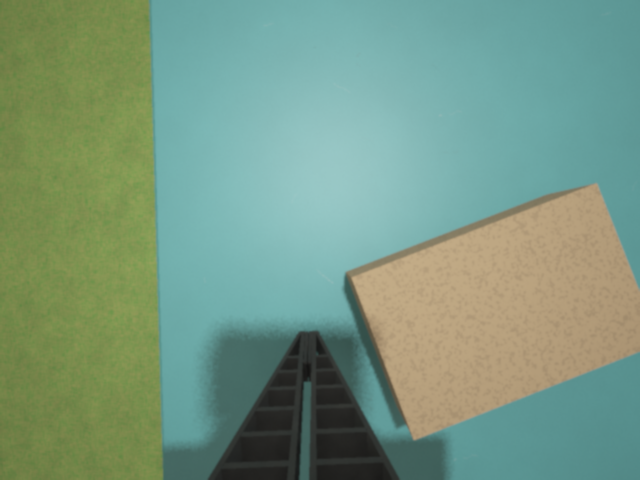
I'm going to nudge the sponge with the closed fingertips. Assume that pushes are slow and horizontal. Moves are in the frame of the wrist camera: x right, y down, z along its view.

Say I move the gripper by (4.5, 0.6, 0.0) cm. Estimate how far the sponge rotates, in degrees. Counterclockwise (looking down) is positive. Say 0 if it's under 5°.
11
